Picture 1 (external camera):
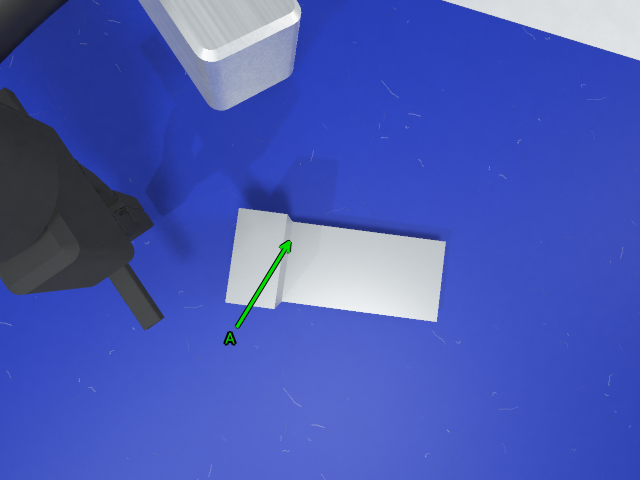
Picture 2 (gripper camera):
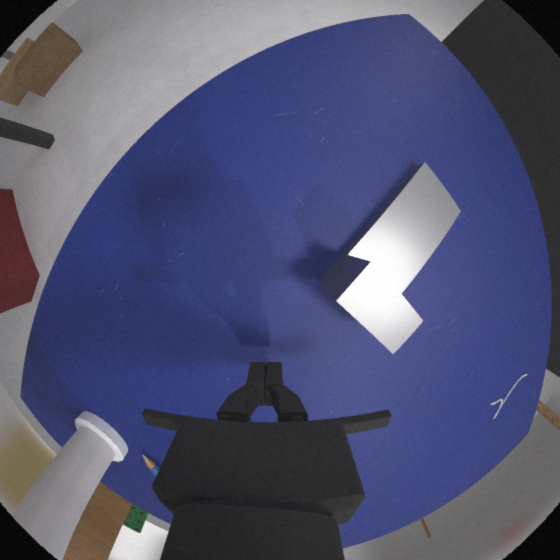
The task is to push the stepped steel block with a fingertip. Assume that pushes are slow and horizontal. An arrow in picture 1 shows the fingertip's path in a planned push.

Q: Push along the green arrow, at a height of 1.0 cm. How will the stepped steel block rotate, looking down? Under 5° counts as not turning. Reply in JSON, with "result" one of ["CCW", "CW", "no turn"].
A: {"result": "CW"}

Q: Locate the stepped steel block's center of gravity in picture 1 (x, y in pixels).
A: (311, 264)
